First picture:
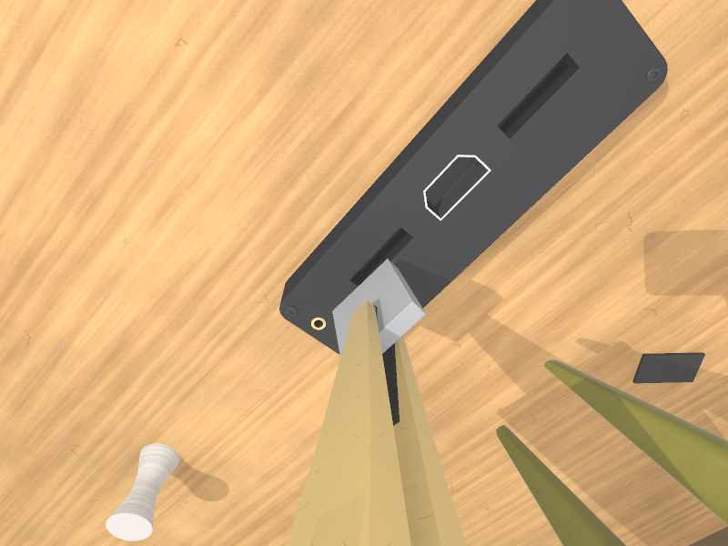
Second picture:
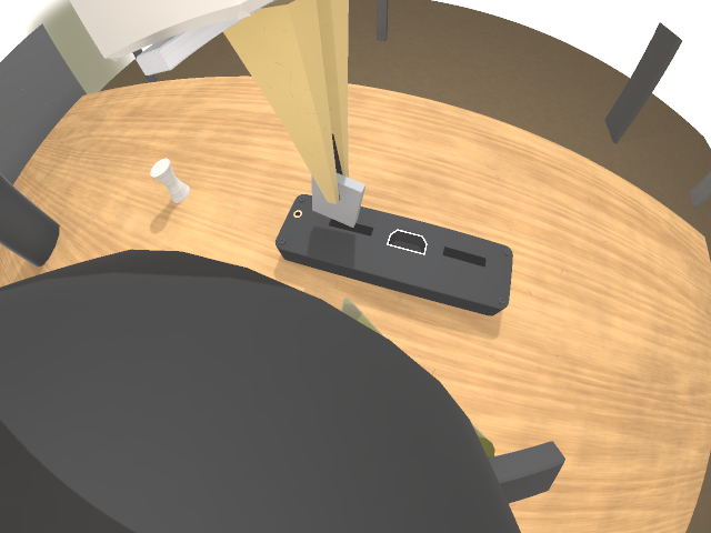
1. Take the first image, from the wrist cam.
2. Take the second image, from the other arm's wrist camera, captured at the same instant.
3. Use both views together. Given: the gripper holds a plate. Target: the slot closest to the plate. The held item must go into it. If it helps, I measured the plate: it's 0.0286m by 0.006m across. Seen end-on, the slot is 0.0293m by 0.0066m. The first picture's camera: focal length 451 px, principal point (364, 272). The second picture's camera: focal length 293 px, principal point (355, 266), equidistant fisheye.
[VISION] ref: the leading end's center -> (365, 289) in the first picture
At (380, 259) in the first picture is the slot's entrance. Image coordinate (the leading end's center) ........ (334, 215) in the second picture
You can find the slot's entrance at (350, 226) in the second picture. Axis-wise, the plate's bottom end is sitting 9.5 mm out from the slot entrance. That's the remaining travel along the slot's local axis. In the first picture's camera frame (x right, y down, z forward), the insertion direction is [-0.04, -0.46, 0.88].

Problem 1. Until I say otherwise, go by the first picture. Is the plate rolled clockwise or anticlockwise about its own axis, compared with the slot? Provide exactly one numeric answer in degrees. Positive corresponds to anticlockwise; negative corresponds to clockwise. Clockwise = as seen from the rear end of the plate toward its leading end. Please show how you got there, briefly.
Across its leading end, its midline runs from (337, 315) to (392, 263)
Matched to the slot, that would run from (340, 317) to (390, 261)
So it's rolled about 6° clockwise
=> -6
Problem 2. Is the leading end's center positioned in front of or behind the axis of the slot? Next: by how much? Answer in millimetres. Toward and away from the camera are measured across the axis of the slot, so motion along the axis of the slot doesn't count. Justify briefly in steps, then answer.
The first picture: leading end at (365, 289), slot at (380, 259)
The second picture: leading end at (334, 215), slot at (350, 226)
Let g be the gap along the axis, d the offset away from the first picture's camera, and s the offset to the right in the first picture
s ≈ -7.3 mm
In the first picture it looks 10.3 mm out along the axis: 0.44 g + 0.9 d + 0.04 s = 10.3
In the second picture it looks 8.0 mm out along the axis: 0.52 g - 0.36 d - 0.78 s = 8.0
Solving: g = 9.4 mm, d = 7.2 mm
=> 7.2 mm behind
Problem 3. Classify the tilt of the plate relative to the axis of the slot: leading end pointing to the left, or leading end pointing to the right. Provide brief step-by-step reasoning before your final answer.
Leading end at (365, 289)
30 mm back along its center line: (378, 327)
If it were straight, that would be at (368, 337)
The difference has a component of 11.3 px to the right
At about 3.21 px/mm, that's 11.3 / 3.21 = 3.5 mm
Its rear end leans asin(3.5 / 30) = 7° that way, so its leading end points to the left
=> left
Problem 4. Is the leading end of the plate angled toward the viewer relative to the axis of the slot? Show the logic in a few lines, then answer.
Leading end at (365, 289)
30 mm back along its center line: (378, 327)
If it were straight, that would be at (368, 337)
The difference has a component of 8.6 px toward the viewer
At about 2.64 px/mm, that's 8.6 / 2.64 = 3.3 mm
Its rear end leans asin(3.3 / 30) = 6° that way, so its leading end points away from the viewer
=> no
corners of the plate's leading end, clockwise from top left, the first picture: (332, 310), (387, 258), (398, 268), (343, 320)
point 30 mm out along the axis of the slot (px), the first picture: (387, 299)
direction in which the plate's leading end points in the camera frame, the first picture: [-0.14, -0.35, 0.93]
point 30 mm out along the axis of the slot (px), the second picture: (348, 199)
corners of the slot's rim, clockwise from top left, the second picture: (331, 217), (373, 227), (371, 236), (328, 225)
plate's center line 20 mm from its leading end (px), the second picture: (336, 198)
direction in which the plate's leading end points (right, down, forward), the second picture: [-0.11, 0.35, 0.93]
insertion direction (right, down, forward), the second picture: [0.04, 0.40, 0.92]
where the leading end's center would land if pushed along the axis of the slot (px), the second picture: (336, 223)
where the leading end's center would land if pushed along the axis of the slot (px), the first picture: (364, 277)
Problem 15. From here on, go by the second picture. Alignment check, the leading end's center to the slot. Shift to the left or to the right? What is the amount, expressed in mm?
9.3 mm right
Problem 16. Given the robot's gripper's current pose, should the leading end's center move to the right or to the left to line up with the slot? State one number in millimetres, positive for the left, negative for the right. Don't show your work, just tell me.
-9.3
